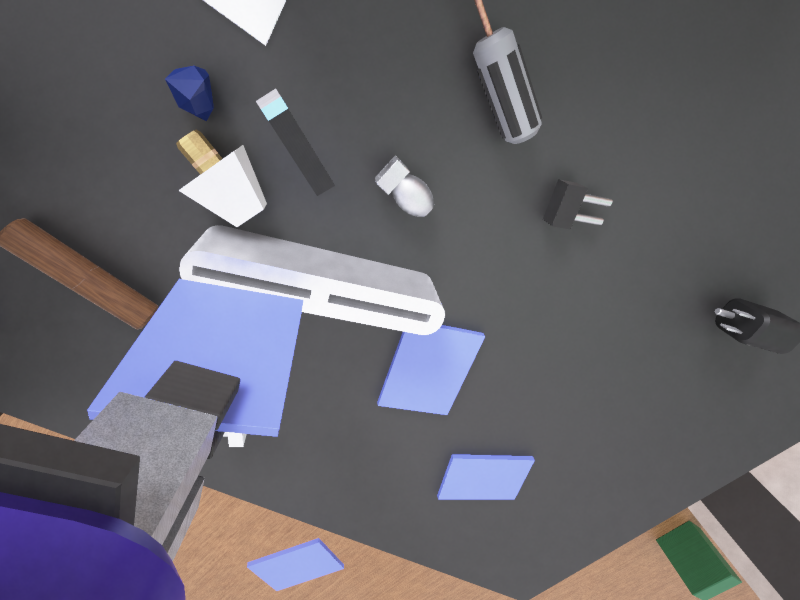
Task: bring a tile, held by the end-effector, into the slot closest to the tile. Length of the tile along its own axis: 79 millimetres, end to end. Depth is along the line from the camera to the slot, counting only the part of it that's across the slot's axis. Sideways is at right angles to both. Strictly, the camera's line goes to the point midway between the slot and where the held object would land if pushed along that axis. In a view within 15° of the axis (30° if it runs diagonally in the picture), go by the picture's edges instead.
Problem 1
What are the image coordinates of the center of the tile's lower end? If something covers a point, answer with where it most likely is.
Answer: x=243, y=293
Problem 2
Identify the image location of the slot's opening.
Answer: x=253, y=282
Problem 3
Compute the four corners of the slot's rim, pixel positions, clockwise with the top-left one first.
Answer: x=192, y=265, x=311, y=290, x=309, y=298, x=191, y=275
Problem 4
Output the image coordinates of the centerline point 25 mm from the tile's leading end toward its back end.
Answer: x=230, y=324
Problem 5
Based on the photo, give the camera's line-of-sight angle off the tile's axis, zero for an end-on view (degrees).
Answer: 36
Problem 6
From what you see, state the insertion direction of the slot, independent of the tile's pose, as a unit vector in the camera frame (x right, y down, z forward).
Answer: [-0.12, -0.51, 0.85]
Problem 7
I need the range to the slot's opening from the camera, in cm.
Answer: 21.8 cm
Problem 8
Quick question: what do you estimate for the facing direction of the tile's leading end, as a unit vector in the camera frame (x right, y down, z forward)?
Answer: [-0.09, -0.57, 0.81]
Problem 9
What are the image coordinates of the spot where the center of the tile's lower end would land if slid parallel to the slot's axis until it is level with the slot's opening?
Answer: x=248, y=282
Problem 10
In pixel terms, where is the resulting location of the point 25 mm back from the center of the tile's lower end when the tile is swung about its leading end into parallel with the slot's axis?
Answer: x=231, y=320
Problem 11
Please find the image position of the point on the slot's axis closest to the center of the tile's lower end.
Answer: x=249, y=293
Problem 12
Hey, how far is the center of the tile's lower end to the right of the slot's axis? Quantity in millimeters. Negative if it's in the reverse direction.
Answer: -2.5
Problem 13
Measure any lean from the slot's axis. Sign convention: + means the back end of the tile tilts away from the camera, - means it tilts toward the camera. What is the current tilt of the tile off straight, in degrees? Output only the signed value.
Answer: +5
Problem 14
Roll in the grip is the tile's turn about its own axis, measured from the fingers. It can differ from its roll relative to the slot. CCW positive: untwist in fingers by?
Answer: -6°
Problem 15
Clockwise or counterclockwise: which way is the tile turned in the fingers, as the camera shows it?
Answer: counterclockwise
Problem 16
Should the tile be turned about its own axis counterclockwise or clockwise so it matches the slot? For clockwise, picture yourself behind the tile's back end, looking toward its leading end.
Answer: clockwise
